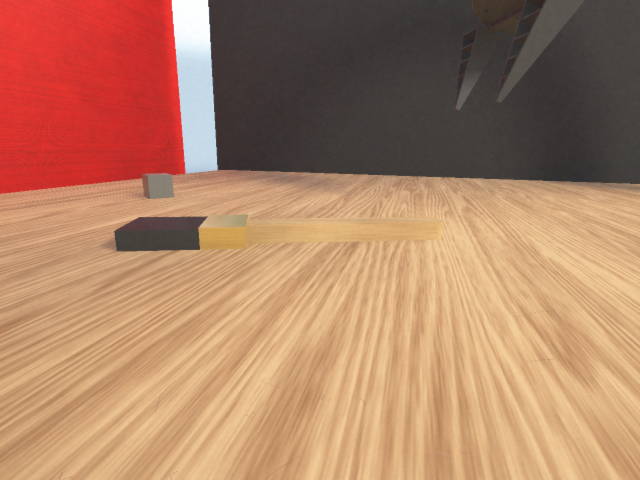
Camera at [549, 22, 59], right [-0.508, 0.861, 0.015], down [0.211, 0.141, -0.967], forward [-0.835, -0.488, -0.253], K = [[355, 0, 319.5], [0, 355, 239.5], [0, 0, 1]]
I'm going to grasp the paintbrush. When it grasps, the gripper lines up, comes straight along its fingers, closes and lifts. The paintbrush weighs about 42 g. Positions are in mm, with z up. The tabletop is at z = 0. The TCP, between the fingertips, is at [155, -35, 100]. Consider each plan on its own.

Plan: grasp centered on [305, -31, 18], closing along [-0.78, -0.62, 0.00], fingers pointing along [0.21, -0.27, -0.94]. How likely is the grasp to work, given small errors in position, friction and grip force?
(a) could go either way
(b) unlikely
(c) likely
b

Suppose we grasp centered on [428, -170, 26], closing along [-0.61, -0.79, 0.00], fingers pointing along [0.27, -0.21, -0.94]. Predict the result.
The fingers miss it, and close on air.

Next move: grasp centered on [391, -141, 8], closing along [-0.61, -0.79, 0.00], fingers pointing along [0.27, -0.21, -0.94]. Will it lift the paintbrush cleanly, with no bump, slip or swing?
Yes.

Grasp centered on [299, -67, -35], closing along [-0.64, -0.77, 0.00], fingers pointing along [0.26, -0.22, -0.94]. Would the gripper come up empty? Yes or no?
Yes

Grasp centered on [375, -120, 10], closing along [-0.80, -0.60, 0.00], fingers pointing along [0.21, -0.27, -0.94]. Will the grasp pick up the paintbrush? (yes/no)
yes
